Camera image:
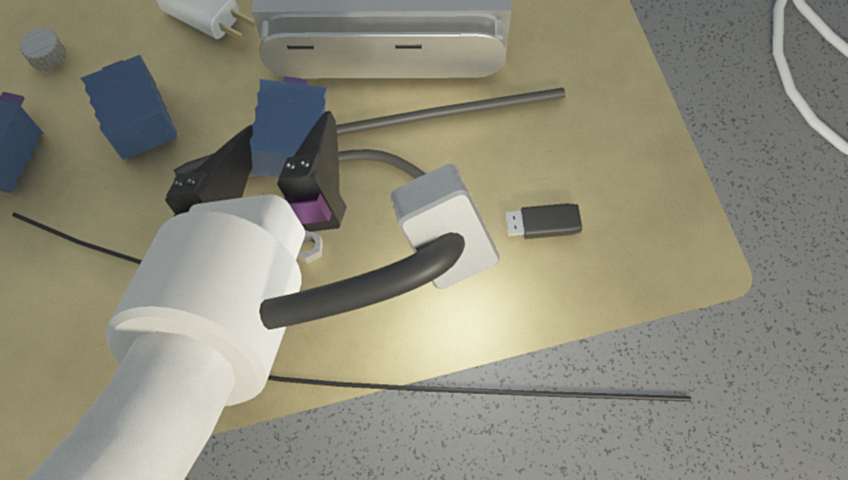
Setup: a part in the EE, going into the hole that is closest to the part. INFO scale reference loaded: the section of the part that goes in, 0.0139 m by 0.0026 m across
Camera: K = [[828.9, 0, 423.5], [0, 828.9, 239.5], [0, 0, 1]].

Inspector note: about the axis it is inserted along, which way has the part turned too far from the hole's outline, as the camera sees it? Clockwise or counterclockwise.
clockwise

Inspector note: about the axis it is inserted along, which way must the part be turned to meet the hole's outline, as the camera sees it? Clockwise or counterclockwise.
counterclockwise

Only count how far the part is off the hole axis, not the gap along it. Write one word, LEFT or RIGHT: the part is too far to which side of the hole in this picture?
LEFT

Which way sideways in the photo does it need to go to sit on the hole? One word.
right

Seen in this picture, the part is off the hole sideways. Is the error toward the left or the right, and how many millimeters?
Toward the left, 1.2 mm

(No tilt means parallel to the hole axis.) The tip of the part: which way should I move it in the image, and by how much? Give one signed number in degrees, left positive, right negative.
2°

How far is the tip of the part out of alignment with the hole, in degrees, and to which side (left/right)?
2 degrees, right

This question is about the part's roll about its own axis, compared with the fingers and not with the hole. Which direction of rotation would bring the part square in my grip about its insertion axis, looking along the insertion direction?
Counterclockwise
